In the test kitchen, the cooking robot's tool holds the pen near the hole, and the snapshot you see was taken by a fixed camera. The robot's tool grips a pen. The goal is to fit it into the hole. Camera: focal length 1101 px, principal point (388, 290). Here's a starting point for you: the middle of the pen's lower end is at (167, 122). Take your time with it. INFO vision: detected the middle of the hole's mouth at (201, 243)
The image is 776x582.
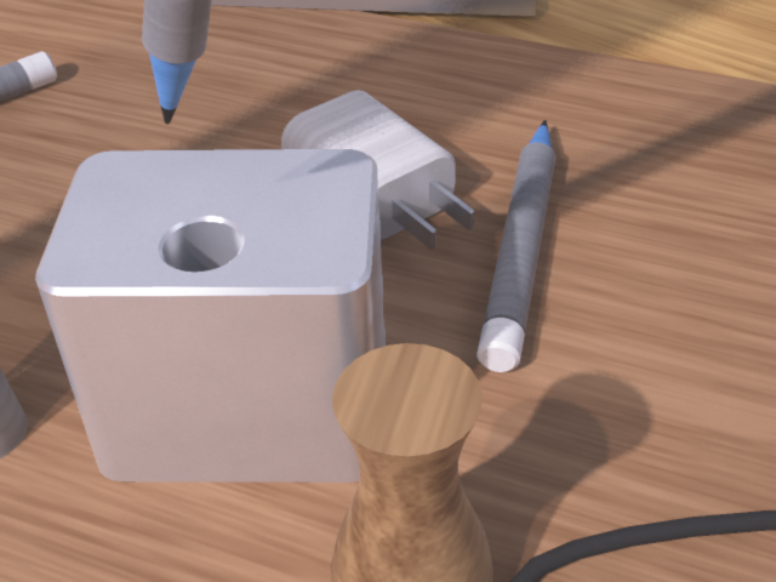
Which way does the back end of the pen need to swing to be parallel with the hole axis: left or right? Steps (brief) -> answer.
Bottom at (167, 122)
20 mm back along its center line: (175, 34)
If it were straight, that would be at (146, 18)
The difference has a component of 24.5 px right
At about 6.28 px/mm, that's 24.5 / 6.28 = 3.9 mm
Its back end leans asin(3.9 / 20) = 11° that way, so its bottom points left
Final answer: Left

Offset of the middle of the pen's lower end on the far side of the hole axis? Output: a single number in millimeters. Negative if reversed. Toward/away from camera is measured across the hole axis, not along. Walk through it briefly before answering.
Bottom at (167, 122), hole at (201, 243)
Gap along the axis ≈ 29.5 mm
Pushed straight in, it lands at (192, 250)
Its miss has a component of 5.1 px closer to the camera
Scale that way ≈ 3.29 px/mm
Offset = 5.1 / 3.29 = 1.6 mm
Final answer: -1.6

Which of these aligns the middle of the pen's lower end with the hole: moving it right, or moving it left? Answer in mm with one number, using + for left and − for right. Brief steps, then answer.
Bottom at (167, 122), hole at (201, 243)
Gap along the axis ≈ 29.5 mm
Pushed straight in, it lands at (192, 250)
Its miss has a component of 10.0 px left
Scale that way ≈ 5.24 px/mm
Offset = 10.0 / 5.24 = 1.9 mm
Final answer: -1.9

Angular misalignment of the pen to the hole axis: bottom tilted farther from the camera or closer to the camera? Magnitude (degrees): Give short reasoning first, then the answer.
If it were straight, the pen would be seen about 57° from end-on
It's seen about 44° from end-on
Its back end leans 57 - 44 = 13° closer to the camera, so its bottom points farther from the camera
Final answer: Farther, 13°

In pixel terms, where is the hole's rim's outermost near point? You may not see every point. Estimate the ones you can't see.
(206, 268)

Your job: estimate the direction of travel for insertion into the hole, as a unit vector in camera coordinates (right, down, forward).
[0.03, 0.73, 0.68]

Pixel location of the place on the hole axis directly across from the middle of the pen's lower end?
(177, 115)
